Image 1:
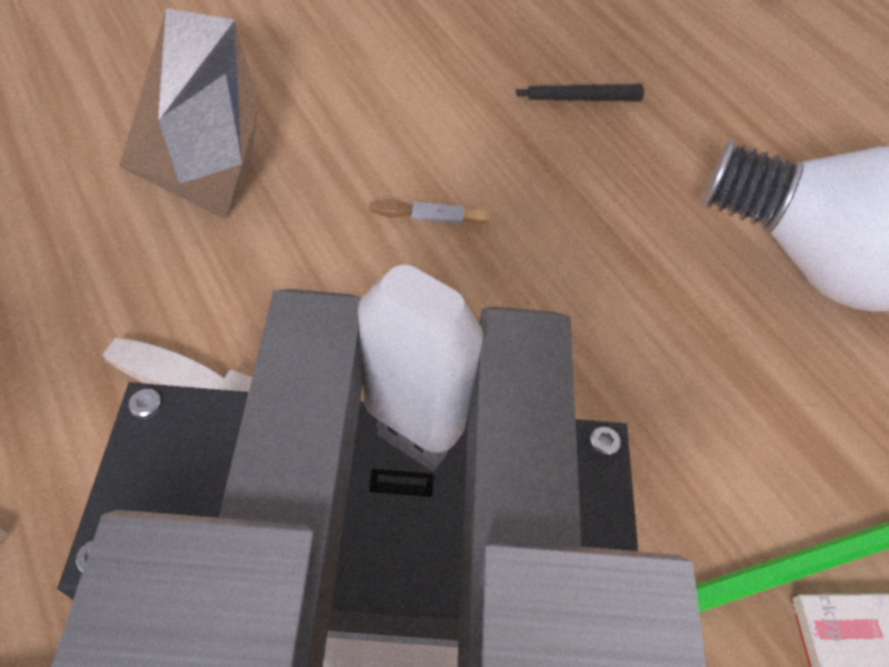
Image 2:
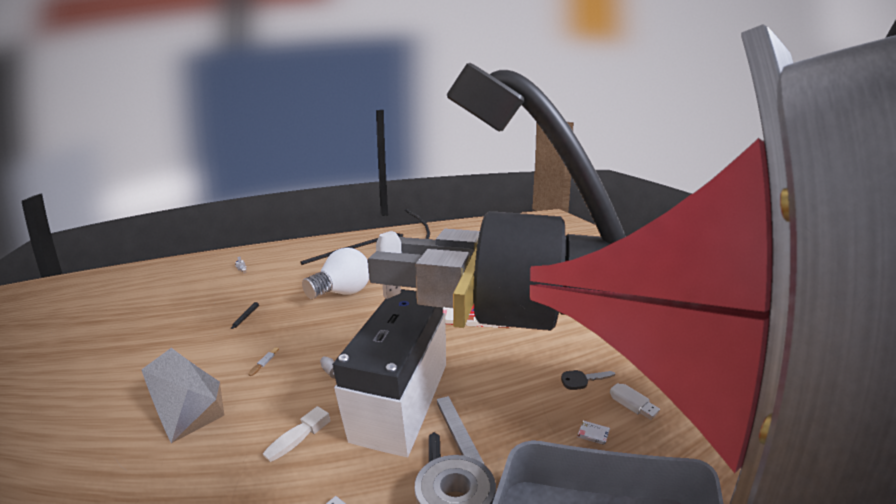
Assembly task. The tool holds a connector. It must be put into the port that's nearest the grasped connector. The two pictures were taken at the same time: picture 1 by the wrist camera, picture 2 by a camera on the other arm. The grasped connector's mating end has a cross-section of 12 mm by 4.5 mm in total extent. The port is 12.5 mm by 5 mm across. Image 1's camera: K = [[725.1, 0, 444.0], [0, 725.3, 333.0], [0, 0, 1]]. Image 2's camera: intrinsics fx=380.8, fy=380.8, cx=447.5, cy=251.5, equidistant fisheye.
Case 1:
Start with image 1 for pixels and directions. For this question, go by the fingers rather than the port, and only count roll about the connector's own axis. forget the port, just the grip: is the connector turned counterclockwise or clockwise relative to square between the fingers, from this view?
clockwise
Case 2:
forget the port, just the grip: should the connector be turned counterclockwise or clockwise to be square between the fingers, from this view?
counterclockwise
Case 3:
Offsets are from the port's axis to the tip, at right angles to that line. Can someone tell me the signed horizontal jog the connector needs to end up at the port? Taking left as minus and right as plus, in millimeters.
-1.6 mm
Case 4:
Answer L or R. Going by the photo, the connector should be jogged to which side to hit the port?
L
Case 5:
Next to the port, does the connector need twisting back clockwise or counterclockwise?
counterclockwise
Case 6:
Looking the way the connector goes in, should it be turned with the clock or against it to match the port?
Against it
